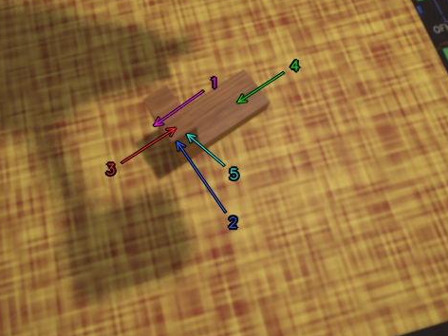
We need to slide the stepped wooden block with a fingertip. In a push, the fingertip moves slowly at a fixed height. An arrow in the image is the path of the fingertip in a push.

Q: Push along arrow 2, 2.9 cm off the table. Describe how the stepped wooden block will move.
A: It slides, and turns clockwise by about 20° (seen from above).
